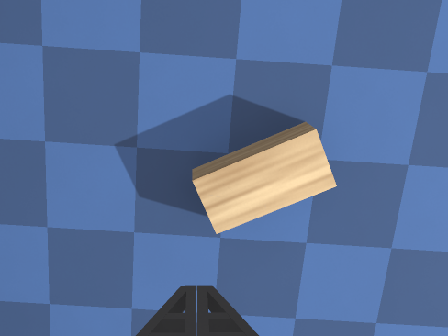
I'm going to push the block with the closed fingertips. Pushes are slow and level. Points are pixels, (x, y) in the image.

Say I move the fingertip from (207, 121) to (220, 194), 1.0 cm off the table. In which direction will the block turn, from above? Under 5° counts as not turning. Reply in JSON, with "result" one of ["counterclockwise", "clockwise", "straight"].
{"result": "counterclockwise"}
